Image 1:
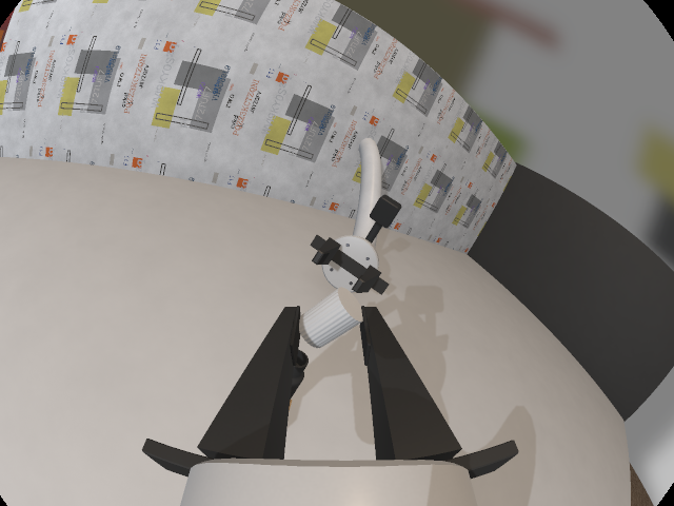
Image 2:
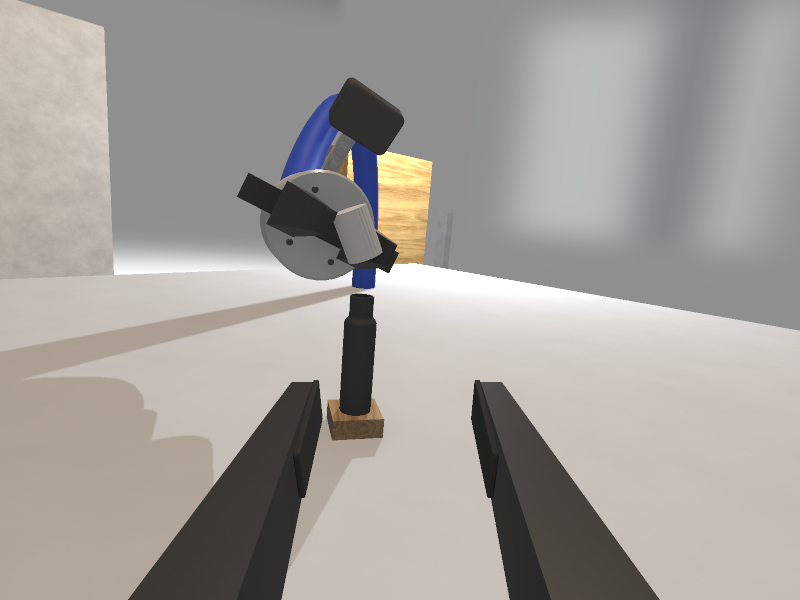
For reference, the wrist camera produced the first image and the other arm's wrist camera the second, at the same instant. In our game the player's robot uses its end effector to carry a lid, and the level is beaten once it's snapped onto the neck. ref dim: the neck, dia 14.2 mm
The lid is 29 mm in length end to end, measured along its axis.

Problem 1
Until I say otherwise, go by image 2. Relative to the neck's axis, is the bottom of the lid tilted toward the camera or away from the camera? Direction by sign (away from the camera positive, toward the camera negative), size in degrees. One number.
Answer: 7
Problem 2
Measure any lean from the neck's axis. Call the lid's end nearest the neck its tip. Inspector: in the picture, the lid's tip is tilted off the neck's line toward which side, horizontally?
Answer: Right
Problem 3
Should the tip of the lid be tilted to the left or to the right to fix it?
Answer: The tip should be tilted to the left.
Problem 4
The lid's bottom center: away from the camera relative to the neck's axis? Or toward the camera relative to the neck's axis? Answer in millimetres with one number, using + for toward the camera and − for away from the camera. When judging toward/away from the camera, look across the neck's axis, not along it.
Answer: 1.3
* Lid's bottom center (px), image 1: (311, 331)
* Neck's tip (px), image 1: (297, 357)
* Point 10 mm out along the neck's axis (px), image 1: (303, 347)
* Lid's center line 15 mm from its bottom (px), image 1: (331, 317)
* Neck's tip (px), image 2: (362, 295)
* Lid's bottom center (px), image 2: (365, 257)
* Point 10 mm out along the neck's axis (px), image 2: (363, 279)
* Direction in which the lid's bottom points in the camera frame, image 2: [0.31, 0.90, 0.31]
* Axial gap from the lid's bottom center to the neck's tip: 23.2 mm
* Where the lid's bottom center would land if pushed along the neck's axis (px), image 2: (363, 296)
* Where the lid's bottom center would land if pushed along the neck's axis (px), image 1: (297, 356)
